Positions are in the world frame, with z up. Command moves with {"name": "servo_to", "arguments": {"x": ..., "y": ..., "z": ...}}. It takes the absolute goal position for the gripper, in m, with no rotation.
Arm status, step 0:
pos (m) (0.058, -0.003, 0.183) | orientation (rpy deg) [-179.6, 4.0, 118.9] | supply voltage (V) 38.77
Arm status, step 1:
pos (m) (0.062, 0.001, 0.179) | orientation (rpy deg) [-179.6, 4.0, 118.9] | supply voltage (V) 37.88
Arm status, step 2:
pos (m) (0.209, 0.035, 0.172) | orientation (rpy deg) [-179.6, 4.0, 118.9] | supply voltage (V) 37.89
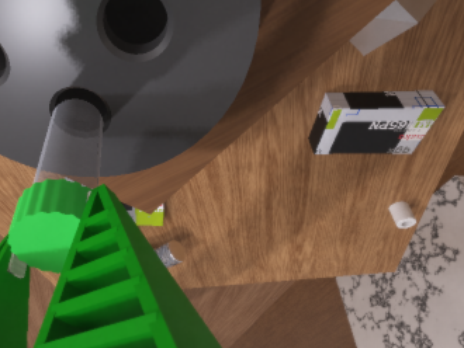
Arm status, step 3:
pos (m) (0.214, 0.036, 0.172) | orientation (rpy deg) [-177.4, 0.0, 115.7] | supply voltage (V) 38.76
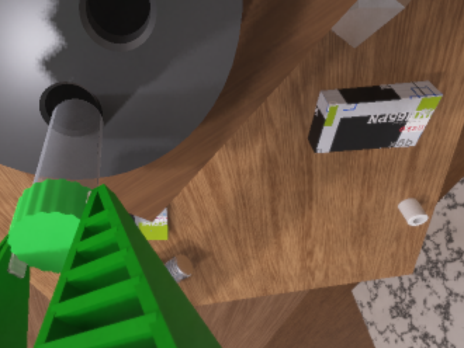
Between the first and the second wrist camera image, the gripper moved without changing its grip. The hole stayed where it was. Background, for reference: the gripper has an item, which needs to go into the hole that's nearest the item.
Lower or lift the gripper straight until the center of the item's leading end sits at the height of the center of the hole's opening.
{"name": "servo_to", "arguments": {"x": 0.214, "y": 0.036, "z": 0.170}}
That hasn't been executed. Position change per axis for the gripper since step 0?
(0.156, 0.039, -0.011)
